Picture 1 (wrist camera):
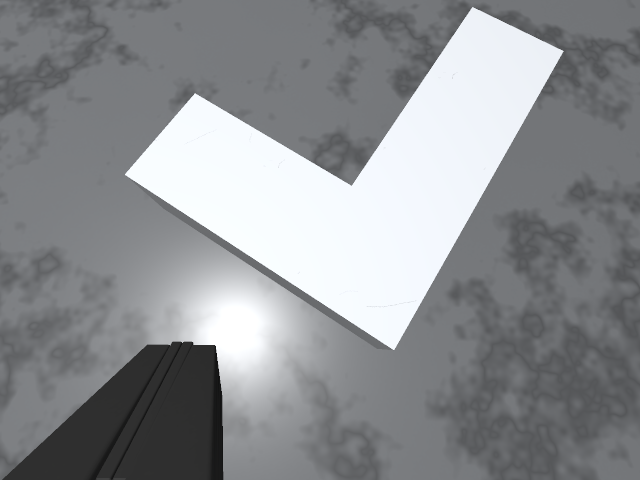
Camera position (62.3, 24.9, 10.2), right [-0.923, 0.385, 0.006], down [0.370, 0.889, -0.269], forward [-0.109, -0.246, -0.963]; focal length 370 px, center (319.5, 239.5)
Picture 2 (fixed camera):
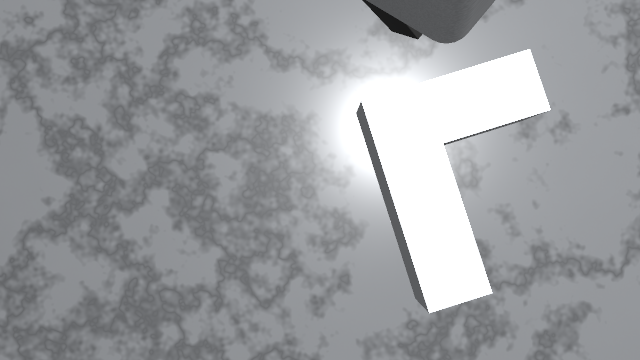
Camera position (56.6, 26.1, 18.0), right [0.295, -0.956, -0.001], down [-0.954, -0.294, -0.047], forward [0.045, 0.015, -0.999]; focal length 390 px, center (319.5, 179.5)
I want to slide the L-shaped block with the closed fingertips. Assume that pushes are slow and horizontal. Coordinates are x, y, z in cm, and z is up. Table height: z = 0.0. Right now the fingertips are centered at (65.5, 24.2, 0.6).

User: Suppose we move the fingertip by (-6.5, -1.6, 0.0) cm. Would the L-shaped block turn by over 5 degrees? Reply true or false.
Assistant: true

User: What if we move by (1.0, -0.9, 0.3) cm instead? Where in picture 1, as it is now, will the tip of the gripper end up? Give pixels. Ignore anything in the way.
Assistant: (131, 346)
